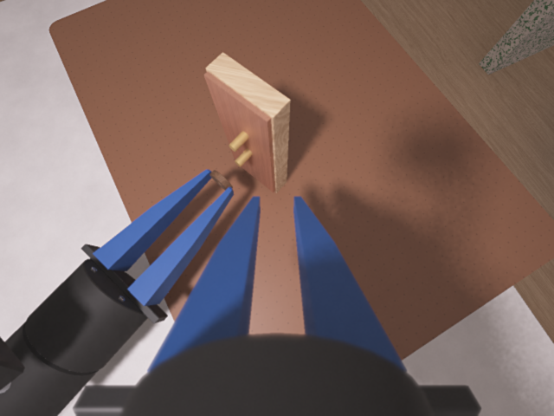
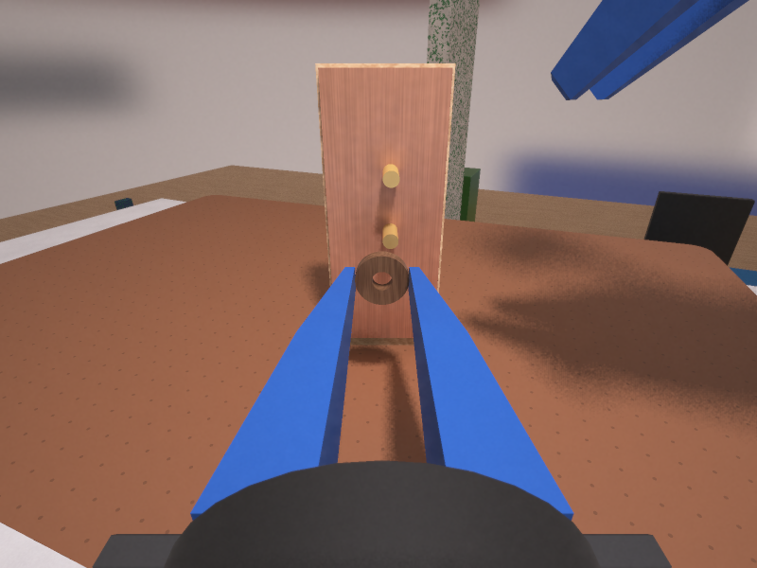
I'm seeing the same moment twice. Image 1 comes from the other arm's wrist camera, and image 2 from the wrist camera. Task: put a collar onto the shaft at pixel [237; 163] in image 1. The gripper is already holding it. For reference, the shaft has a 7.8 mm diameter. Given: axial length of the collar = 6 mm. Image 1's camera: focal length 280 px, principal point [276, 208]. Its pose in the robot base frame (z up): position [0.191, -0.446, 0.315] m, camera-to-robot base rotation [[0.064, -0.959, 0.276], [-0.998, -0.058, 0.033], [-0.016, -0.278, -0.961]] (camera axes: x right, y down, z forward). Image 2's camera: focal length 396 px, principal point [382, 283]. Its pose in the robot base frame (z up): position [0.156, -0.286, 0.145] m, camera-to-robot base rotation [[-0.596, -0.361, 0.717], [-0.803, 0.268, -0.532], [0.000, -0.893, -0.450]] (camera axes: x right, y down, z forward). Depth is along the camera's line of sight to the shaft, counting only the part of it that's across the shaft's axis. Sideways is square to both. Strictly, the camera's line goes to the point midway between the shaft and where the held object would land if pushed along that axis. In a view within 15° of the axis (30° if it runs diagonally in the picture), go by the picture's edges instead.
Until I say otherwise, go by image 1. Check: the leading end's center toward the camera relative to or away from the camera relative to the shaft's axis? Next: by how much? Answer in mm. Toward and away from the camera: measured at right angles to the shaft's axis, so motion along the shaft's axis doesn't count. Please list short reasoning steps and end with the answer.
Image 1: leading end at [223, 178], shaft at [237, 163]
Image 2: leading end at [382, 275], shaft at [390, 241]
Let g be the gap along the axis, d the offset away from image 1's camera, and s the offset to the right in image 1
s ≈ 0.1 mm
In image 1 it looks 19.7 mm out along the axis: 0.98 g + 0.22 d = 19.7
In image 2 it looks 15.2 mm out along the axis: 0.35 g + 0.83 d + 0.42 s = 15.2
Solving: g = 17.7 mm, d = 10.8 mm
Final answer: 10.8 mm away

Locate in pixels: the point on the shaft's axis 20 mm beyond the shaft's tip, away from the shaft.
[223, 179]

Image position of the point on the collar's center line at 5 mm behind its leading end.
[219, 182]

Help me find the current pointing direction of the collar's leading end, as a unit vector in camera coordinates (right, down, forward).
[0.66, -0.73, 0.20]

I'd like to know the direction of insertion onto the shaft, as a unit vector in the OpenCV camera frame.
[0.65, -0.74, 0.20]

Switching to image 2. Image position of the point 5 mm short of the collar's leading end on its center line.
[382, 280]

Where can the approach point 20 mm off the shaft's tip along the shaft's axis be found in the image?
[391, 257]

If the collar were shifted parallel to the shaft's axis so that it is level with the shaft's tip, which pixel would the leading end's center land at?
[382, 260]

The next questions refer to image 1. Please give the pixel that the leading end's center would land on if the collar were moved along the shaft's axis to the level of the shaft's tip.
[236, 165]

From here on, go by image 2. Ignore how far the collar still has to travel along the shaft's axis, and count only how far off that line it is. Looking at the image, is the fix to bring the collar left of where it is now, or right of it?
The fix is to bring it right.

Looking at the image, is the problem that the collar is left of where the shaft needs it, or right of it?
It's left of it.

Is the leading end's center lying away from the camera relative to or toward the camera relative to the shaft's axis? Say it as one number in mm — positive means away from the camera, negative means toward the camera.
9.7

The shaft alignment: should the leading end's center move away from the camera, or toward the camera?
toward
